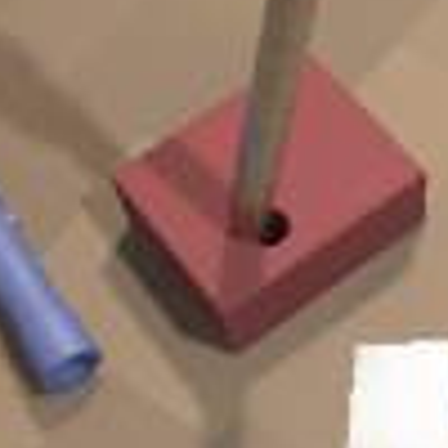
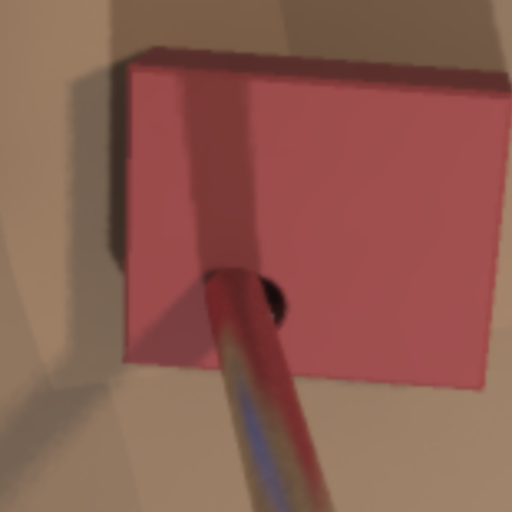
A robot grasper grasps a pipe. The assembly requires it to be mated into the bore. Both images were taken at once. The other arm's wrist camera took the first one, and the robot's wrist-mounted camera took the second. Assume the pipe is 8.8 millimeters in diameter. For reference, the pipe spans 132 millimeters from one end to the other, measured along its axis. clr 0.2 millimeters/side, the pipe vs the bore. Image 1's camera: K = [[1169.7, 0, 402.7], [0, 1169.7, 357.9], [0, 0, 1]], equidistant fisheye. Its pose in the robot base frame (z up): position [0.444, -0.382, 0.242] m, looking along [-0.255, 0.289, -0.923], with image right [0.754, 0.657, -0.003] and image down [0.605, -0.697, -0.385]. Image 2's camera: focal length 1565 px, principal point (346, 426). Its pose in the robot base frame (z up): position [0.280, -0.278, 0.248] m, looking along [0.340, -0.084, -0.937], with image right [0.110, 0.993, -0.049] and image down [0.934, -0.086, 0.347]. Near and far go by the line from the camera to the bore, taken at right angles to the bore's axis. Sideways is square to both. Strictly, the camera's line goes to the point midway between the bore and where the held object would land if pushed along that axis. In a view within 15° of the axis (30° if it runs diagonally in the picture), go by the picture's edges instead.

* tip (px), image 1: (248, 217)
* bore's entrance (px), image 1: (267, 226)
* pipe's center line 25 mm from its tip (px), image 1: (262, 147)
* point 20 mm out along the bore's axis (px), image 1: (256, 178)
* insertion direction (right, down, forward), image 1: [0.00, 0.39, 0.92]
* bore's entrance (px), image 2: (254, 306)
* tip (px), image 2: (234, 295)
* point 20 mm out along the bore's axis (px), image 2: (239, 346)
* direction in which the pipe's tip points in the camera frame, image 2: [-0.16, -0.43, 0.89]
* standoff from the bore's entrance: 3.7 mm
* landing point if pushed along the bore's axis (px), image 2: (237, 288)
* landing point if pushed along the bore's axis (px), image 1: (250, 225)
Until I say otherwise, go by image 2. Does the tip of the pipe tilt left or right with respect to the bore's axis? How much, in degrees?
13° left
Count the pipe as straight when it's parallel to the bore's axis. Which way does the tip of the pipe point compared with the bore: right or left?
Left
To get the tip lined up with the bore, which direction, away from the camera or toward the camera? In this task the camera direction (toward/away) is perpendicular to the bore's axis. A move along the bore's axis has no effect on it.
away
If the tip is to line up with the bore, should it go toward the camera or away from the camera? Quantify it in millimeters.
1.6 mm away
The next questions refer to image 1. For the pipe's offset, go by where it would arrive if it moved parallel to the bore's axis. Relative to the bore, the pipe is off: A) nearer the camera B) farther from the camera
B
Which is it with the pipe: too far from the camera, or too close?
Too far from the camera, 1.2 mm.
